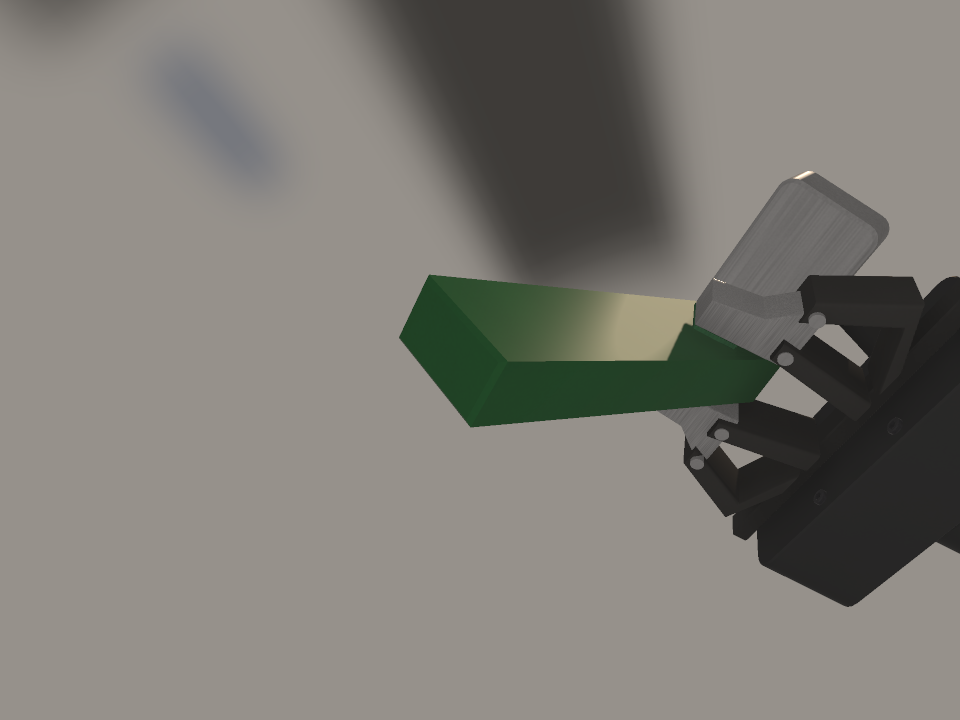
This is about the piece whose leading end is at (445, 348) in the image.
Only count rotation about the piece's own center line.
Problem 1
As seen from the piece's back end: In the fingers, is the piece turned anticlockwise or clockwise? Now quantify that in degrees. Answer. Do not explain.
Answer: 5° clockwise
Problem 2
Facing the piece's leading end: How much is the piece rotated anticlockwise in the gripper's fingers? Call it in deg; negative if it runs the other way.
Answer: 5
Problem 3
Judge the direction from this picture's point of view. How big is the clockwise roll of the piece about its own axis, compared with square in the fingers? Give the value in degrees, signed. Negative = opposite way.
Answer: -5
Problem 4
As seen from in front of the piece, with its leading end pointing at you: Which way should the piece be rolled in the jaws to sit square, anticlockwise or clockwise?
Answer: clockwise
